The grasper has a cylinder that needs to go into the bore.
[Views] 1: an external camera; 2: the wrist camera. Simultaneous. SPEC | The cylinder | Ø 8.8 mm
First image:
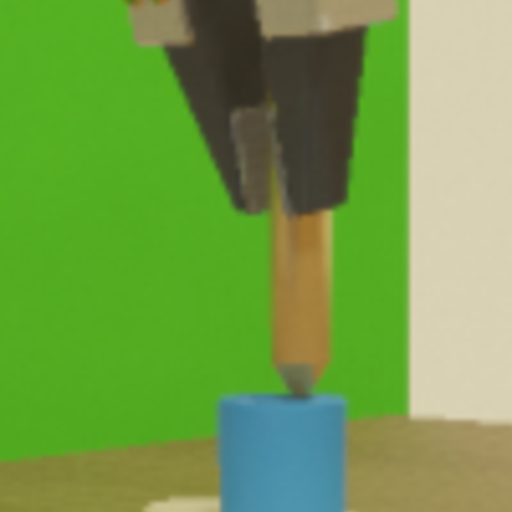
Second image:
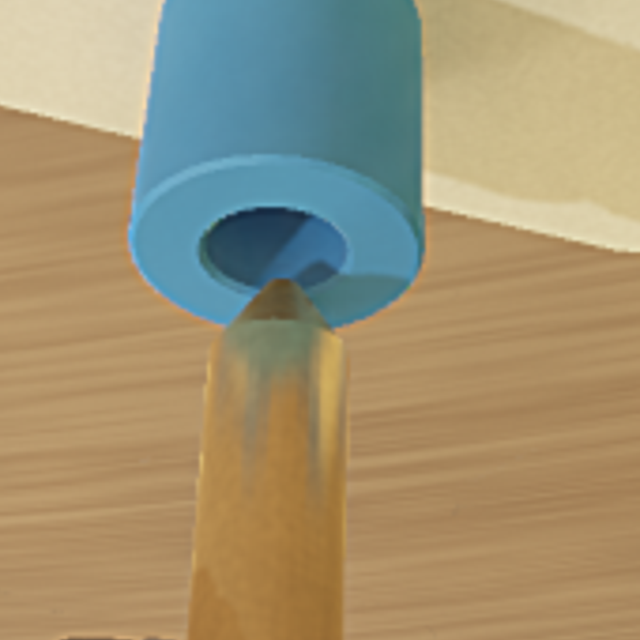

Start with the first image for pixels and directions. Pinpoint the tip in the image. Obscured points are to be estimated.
(300, 396)
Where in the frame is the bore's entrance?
(281, 399)
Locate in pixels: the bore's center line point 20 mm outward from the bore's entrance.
(280, 261)
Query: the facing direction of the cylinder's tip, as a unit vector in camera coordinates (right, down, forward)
[0.00, 0.98, 0.20]
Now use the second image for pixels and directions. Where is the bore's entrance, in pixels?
(275, 255)
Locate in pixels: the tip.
(282, 289)
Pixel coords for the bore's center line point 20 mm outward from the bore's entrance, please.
(259, 545)
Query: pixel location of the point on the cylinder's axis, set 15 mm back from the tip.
(272, 496)
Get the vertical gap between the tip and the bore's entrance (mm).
0 mm
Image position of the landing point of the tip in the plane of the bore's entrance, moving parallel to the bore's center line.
(282, 287)
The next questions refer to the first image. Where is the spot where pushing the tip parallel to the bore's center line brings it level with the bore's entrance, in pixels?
(300, 397)
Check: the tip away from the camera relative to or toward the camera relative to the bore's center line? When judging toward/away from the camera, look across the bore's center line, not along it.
away
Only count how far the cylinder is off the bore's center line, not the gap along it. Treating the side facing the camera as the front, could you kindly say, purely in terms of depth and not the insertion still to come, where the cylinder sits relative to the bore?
Behind it
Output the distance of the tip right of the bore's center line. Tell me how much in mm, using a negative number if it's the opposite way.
+3
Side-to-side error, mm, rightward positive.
3 mm
